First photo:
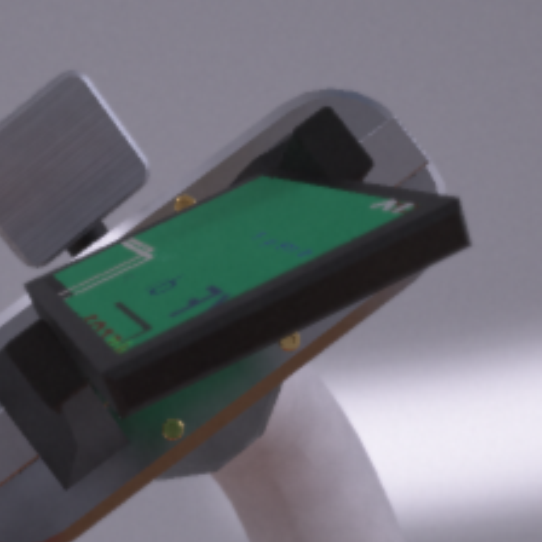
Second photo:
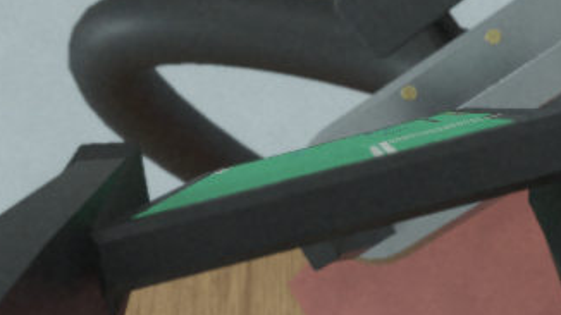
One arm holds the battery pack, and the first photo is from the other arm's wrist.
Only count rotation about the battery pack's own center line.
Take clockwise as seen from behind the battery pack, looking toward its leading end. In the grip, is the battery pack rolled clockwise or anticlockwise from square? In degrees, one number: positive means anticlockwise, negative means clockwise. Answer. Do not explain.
11
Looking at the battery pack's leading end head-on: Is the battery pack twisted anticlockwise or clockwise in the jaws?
Clockwise
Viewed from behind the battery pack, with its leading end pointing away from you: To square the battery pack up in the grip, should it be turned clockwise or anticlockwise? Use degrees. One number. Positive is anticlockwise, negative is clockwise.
-11
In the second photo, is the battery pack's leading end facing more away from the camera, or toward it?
Away
